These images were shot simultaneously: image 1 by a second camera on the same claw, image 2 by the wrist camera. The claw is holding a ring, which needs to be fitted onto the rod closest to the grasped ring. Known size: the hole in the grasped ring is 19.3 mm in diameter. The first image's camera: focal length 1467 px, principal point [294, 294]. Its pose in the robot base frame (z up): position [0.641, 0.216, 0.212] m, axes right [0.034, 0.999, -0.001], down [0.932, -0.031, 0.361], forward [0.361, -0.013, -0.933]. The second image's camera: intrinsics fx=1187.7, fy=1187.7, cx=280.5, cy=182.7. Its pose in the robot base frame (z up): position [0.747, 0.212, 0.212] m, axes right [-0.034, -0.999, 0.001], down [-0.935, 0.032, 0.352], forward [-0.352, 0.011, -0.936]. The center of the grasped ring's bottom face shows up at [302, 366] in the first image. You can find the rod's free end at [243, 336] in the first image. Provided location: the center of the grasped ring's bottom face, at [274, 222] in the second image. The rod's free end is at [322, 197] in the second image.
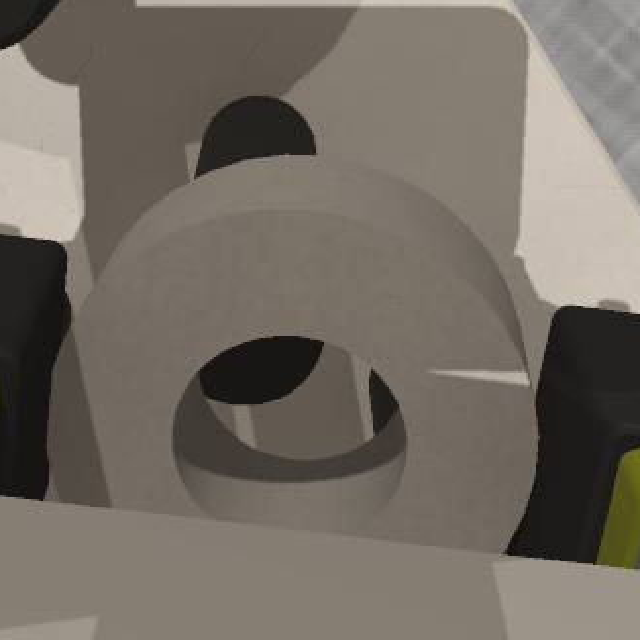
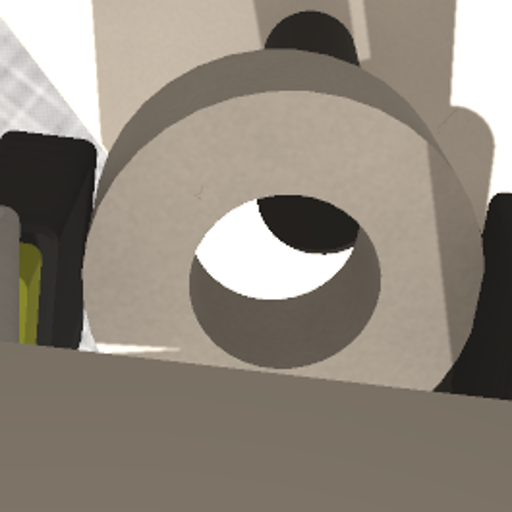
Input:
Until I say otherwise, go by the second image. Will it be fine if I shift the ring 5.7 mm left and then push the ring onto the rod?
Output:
Not yet. That move goes the wrong way. Tilt the ring's back end 4.1° left, pivoting on its leading end. Shift the ring 5.7 mm right. Then push it straight on.
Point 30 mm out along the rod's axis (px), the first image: [230, 486]
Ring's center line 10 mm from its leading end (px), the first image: [294, 413]
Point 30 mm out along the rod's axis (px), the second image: [333, 312]
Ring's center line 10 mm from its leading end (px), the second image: [281, 259]
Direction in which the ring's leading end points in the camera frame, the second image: [-0.07, -0.36, 0.93]
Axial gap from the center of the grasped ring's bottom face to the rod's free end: 7.4 mm
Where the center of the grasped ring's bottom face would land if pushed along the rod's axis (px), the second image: [274, 198]
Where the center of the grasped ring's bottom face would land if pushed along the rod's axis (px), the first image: [301, 334]
